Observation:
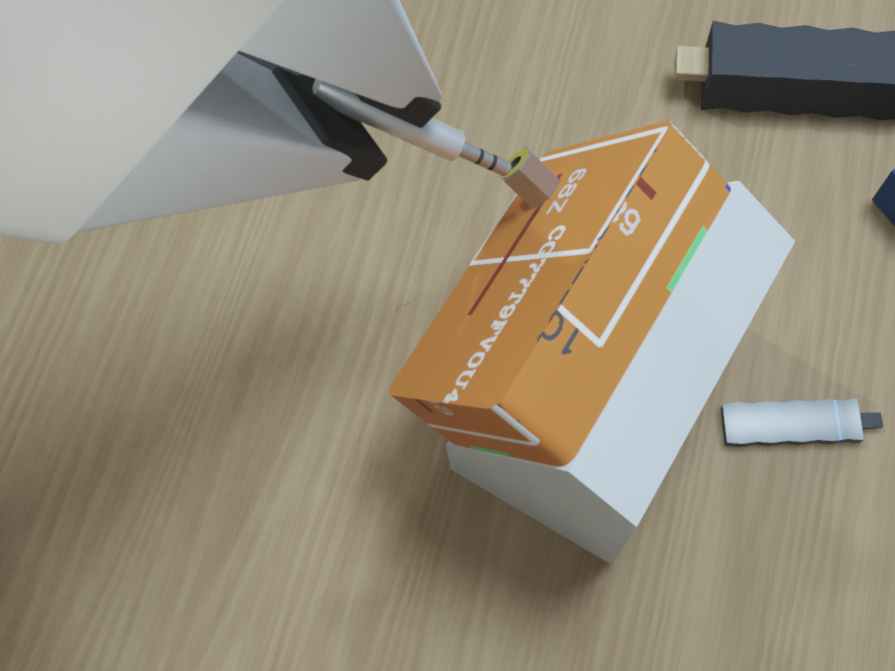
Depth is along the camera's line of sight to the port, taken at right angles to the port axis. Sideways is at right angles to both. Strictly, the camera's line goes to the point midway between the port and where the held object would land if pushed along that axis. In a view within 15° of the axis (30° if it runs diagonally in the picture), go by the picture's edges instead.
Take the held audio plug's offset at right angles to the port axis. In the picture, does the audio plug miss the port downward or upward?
It misses downward in the picture.
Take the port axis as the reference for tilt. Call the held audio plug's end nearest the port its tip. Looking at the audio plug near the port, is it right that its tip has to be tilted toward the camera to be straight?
Yes
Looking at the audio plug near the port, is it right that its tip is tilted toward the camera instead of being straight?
No
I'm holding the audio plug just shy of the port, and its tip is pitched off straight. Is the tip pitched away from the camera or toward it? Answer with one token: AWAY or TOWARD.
AWAY
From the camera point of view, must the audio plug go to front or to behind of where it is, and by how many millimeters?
To behind, 8.5 mm
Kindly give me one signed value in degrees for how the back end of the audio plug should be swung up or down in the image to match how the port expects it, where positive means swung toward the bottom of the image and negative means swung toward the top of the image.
-16.7°
